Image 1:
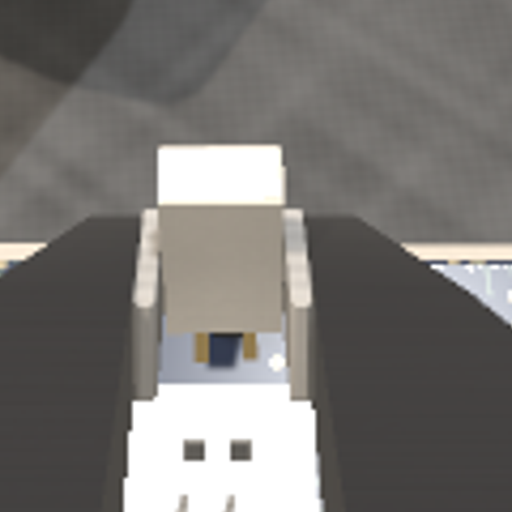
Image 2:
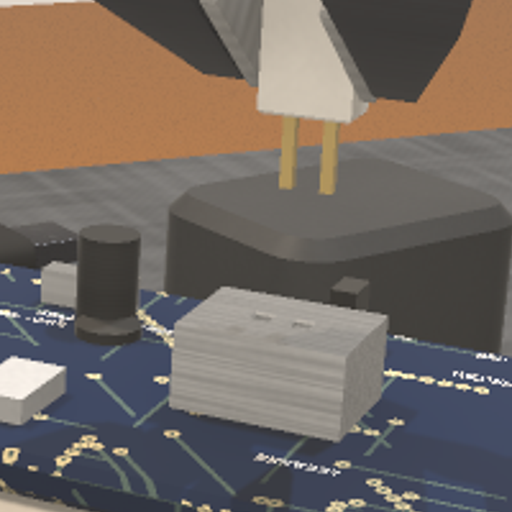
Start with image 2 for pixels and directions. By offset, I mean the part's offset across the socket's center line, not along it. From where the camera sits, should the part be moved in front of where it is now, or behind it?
in front
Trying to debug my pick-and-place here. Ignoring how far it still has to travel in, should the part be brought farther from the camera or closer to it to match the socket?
Closer
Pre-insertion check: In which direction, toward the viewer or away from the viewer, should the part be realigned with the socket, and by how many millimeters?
Toward the viewer, 2 mm
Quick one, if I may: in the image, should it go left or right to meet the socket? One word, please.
left
